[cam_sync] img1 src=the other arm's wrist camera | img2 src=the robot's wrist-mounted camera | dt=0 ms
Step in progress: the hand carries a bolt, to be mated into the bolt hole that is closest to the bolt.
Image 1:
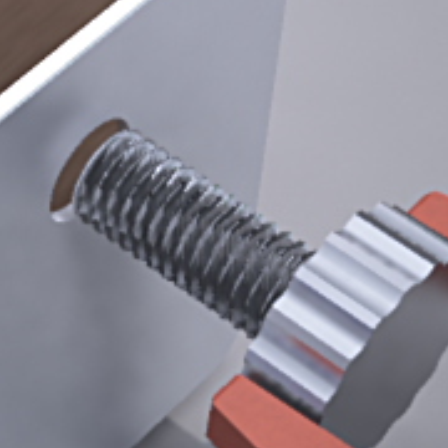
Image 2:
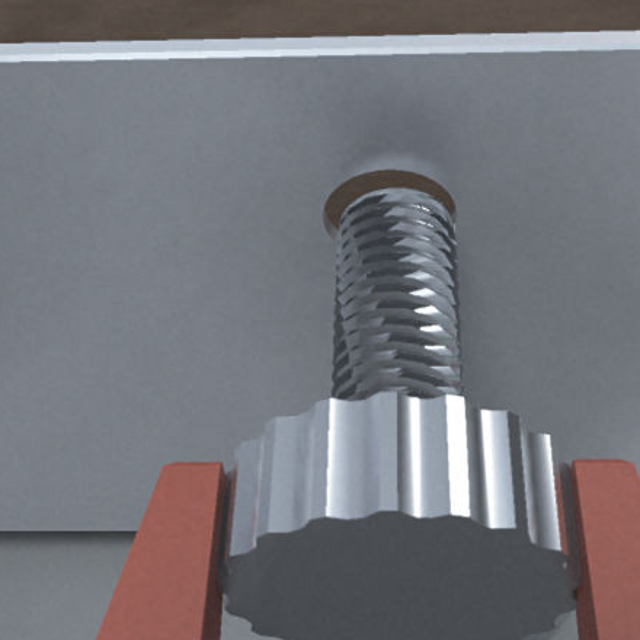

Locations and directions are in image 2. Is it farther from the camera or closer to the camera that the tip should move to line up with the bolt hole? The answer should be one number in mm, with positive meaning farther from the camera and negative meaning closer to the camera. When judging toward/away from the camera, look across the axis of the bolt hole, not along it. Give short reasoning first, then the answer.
Image 2: tip at x=396, y=226, bolt hole at x=389, y=217
Image 1: tip at x=104, y=172, bolt hole at x=90, y=170
Let g be the gap along the axis, d the offset away from image 2's camera, and s the offset to the right in image 2
s ≈ 0.7 mm
In image 2 it looks 0.9 mm out along the axis: 0.73 g + 0.68 d = 0.9
In image 1 it looks -0.7 mm across the axis (down is positive): 0.56 d - 0.83 s = -0.7
Solving: g = 1.4 mm, d = -0.2 mm
Final answer: 0.2
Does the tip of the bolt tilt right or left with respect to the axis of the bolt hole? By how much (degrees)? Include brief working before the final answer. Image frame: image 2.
Tip at x=396, y=226
30 mm back along its center line: x=397, y=490
If it were straight, that would be at x=399, y=490
The difference has a component of 2.0 px left
At about 11.91 px/mm, that's 2.0 / 11.91 = 0.2 mm
Its back end leans asin(0.2 / 30) = 0° that way
Final answer: 0°
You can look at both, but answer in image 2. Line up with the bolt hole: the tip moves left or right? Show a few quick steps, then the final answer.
Tip at x=396, y=226, bolt hole at x=389, y=217
Gap along the axis ≈ 1.4 mm
Pushed straight in, it lands at x=396, y=215
Its miss has a component of 6.7 px right
Scale that way ≈ 9.86 px/mm
Offset = 6.7 / 9.86 = 0.7 mm
Final answer: left
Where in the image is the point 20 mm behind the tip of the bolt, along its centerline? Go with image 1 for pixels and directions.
x=245, y=268
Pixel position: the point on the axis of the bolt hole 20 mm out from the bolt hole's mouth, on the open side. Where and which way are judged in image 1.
x=231, y=266
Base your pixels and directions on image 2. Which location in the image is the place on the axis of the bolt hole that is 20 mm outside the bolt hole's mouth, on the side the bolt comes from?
x=390, y=380
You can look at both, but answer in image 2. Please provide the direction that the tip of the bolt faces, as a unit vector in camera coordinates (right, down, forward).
[0.02, -0.79, 0.61]
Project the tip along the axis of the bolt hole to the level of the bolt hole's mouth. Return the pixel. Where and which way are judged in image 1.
x=94, y=165
